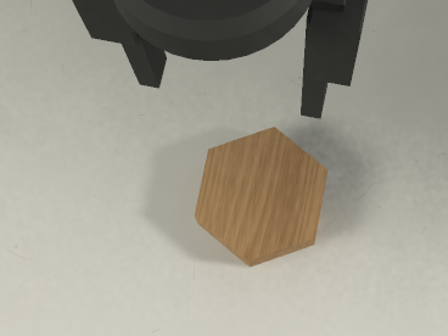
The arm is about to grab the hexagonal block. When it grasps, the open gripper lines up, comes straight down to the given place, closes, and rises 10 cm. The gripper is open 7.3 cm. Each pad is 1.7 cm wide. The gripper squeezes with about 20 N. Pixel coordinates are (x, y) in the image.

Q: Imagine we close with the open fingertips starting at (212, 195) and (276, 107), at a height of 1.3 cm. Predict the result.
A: A finger hits the hexagonal block on the way in.
